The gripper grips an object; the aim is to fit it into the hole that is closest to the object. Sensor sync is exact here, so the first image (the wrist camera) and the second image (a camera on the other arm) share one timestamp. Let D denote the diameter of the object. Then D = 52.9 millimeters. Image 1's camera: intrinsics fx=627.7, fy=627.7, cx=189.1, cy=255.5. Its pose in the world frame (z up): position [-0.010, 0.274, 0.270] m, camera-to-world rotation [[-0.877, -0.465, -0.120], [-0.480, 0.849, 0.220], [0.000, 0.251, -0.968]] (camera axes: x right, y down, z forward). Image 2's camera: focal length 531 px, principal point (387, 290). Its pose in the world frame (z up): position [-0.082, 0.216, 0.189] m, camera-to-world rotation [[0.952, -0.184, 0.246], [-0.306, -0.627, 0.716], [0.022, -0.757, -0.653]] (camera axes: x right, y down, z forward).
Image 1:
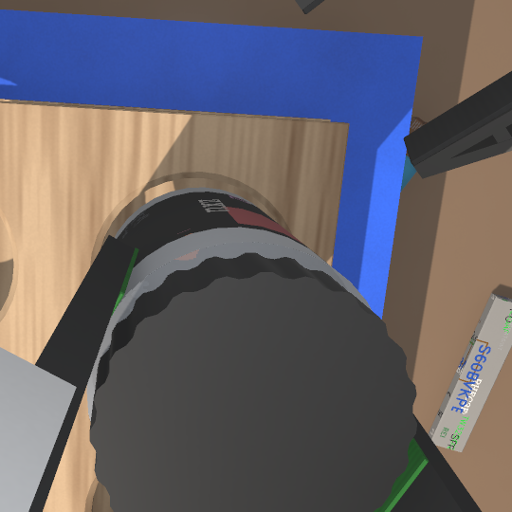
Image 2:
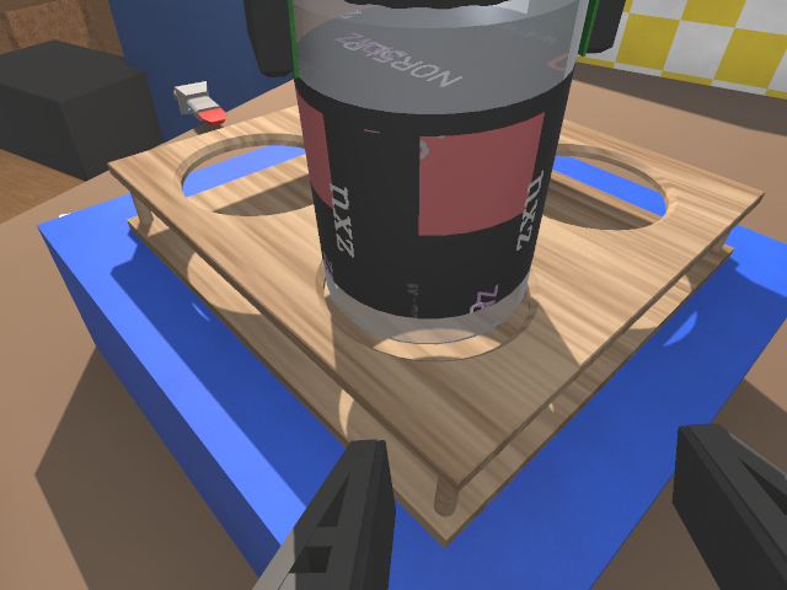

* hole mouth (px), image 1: (194, 276)
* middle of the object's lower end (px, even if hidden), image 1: (197, 279)
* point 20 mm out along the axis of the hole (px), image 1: (195, 298)
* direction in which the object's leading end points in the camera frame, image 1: [-0.09, -0.23, 0.97]
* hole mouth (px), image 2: (426, 278)
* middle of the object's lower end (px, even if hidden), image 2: (425, 271)
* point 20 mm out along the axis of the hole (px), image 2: (432, 215)
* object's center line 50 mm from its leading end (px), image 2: (430, 91)
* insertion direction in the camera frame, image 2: [-0.02, 0.76, 0.65]
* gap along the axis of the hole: 2.5 mm
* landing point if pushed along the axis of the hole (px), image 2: (424, 279)
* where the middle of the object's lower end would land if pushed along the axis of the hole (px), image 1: (197, 277)
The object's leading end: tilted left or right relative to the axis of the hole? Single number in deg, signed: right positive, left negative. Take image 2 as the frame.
+2.6
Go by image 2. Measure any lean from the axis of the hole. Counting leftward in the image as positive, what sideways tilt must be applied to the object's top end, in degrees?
-2.6°
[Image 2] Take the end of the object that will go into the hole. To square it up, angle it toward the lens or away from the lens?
Toward the lens
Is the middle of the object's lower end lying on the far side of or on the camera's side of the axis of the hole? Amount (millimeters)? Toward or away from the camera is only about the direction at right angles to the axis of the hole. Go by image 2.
camera's side, 0.5 mm
